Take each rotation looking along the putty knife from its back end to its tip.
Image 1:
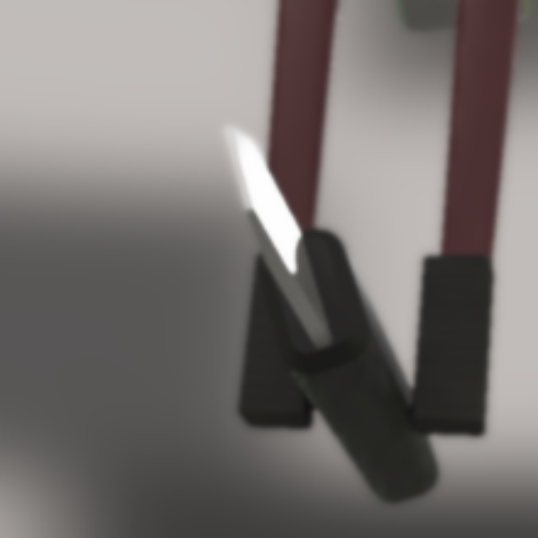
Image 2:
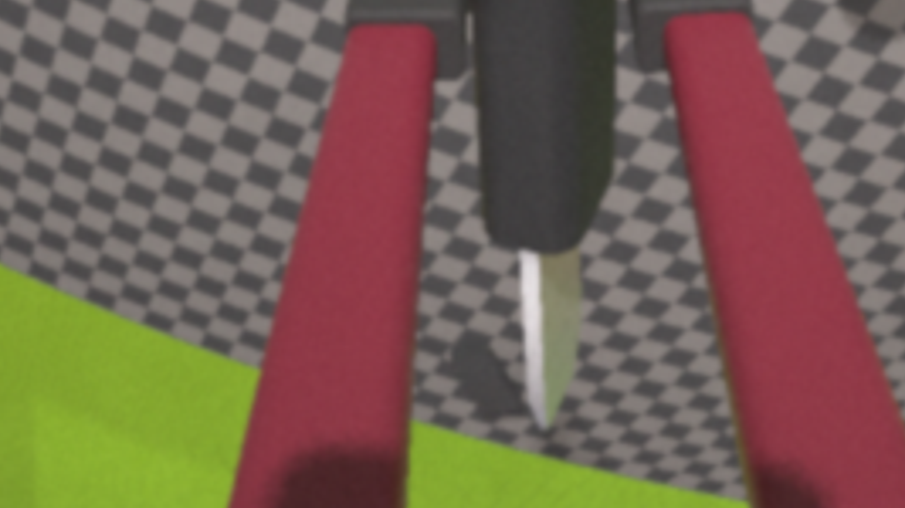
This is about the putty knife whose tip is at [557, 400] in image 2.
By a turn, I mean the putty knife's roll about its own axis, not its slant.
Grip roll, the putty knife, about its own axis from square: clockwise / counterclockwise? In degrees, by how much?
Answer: 21° clockwise

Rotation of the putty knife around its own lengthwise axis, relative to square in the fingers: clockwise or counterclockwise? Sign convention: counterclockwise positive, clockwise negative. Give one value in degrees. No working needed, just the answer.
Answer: -21
